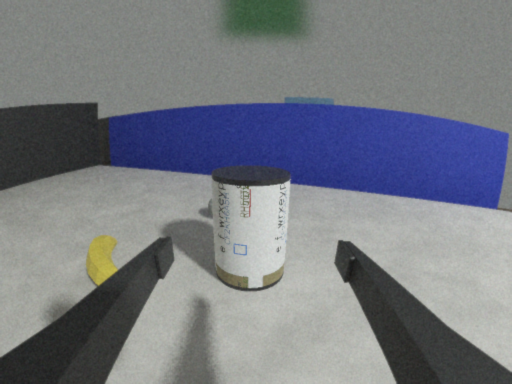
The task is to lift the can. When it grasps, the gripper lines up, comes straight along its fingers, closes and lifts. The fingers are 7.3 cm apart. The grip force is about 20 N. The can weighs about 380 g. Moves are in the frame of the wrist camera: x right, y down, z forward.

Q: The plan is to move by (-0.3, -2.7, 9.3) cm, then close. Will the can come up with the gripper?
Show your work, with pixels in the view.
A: Open fingertips: (207, 190) and (296, 192)
Their height above the table: 10.0 cm
Way in: clear.
The fingers overlap it by 0.3 cm from their tips.
They meet a corner or a slope.
That's too steep for friction to hold.
Answer: No

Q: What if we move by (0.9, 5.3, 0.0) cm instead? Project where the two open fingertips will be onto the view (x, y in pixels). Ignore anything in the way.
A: (201, 347) and (342, 345)

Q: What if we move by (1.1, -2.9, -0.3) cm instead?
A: (194, 183) and (362, 186)

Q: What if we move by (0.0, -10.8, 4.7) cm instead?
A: (202, 72) and (308, 74)

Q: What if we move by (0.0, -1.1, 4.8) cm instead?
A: (198, 214) and (312, 216)

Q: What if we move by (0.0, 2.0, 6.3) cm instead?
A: (204, 255) and (306, 257)

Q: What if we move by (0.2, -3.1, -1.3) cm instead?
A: (164, 178) and (352, 182)

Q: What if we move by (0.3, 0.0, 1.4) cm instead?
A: (188, 242) and (332, 244)
